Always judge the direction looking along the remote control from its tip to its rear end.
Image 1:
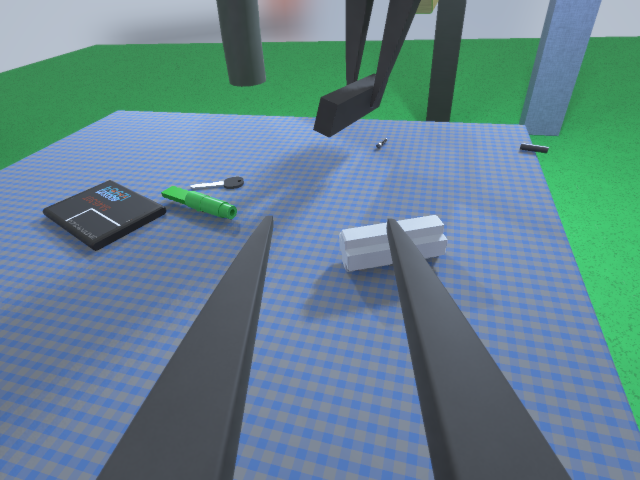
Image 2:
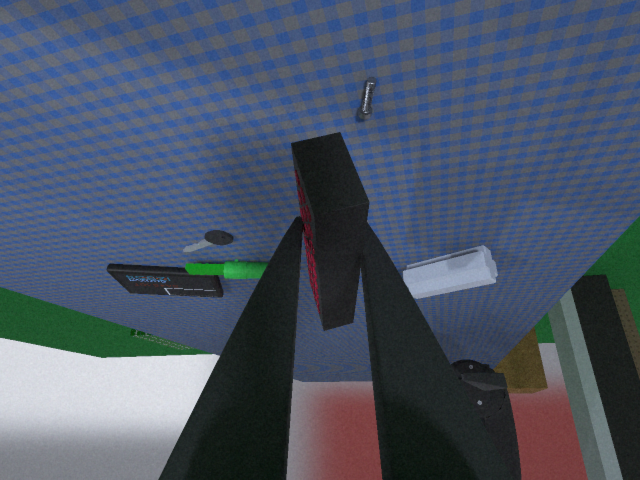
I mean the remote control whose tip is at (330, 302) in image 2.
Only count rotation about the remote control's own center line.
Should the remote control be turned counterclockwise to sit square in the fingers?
yes
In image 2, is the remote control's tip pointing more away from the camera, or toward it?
away
